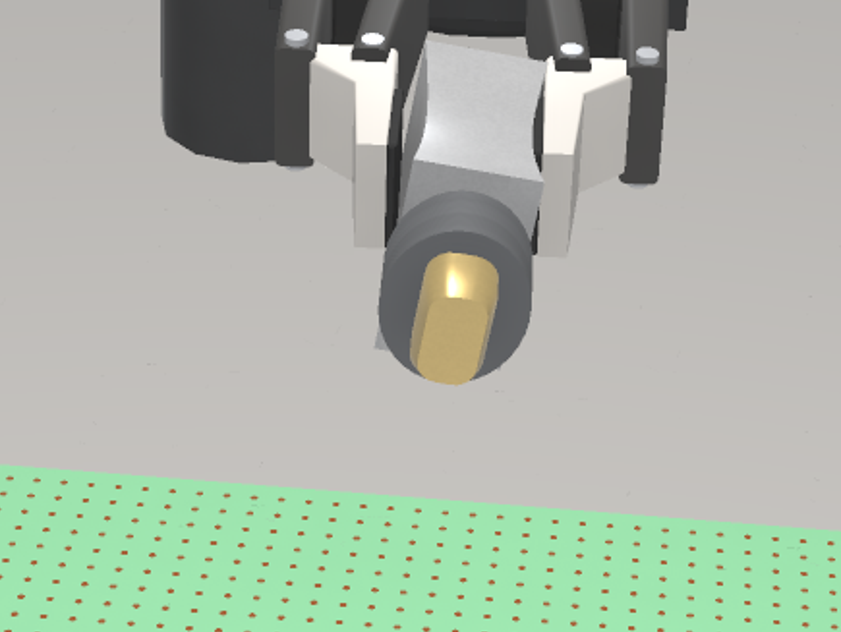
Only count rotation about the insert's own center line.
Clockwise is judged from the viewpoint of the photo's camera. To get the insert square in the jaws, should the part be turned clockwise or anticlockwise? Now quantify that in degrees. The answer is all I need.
anticlockwise, 8°

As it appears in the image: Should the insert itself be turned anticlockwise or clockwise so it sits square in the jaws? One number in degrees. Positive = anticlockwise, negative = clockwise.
8
